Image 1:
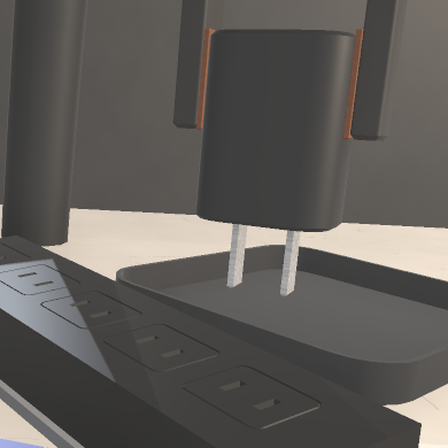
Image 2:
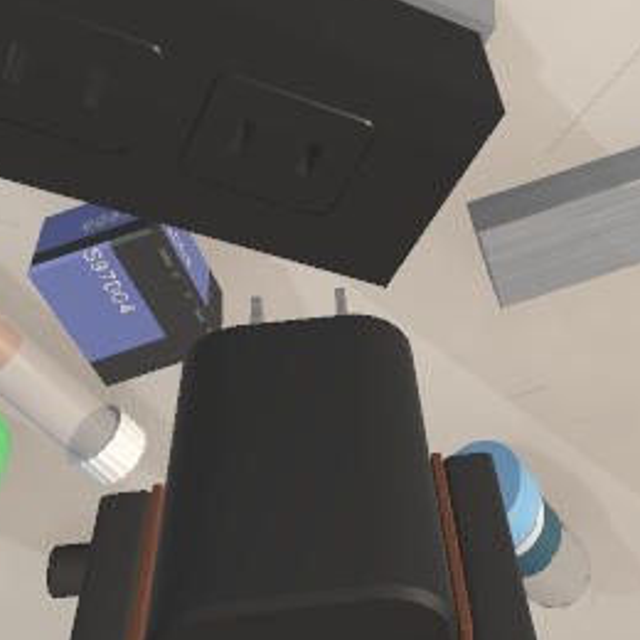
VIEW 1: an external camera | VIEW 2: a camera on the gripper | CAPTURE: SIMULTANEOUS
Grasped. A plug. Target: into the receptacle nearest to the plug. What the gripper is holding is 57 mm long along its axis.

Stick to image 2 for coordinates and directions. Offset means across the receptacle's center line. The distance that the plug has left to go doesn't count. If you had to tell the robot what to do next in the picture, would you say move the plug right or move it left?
I'd say move it left.
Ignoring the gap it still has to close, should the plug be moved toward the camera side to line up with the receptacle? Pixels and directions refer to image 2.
Yes
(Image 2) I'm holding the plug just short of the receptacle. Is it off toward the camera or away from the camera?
It's off away from the camera.
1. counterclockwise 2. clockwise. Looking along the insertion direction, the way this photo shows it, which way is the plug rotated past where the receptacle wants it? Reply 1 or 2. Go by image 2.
1
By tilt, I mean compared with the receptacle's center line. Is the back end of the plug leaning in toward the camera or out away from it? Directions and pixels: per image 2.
toward
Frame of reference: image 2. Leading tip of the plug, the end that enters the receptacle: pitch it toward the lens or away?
Toward the lens
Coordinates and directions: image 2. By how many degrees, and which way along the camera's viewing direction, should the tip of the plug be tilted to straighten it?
7° toward the camera
